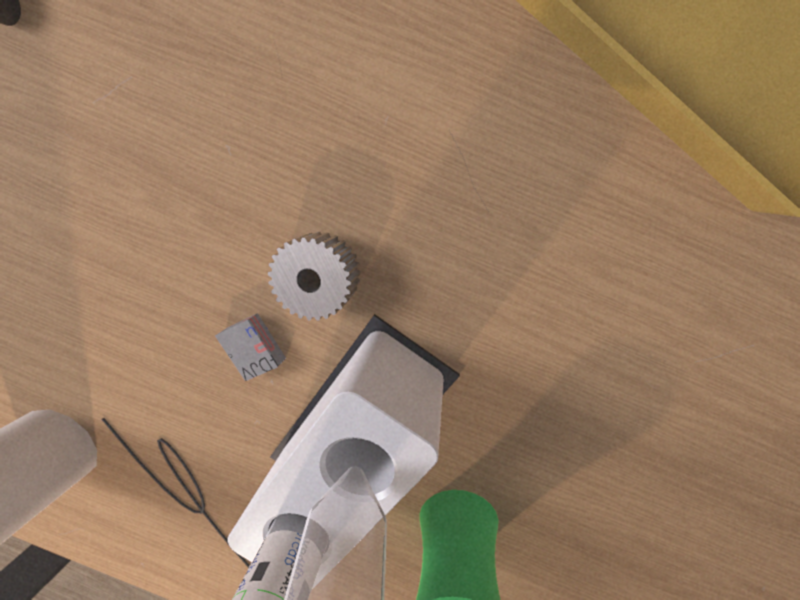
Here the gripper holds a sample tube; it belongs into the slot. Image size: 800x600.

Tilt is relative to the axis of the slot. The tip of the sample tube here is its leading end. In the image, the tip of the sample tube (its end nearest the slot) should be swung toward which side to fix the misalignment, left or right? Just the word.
right

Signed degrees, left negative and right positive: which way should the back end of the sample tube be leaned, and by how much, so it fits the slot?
-7°

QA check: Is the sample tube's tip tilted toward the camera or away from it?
The tip is tilted 5° away from the camera.

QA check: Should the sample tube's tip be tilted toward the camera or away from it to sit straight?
The tip should be tilted 5° toward the camera.

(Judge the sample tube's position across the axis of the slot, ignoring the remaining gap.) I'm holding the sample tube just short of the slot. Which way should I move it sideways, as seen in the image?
Right.

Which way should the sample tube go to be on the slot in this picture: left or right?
right
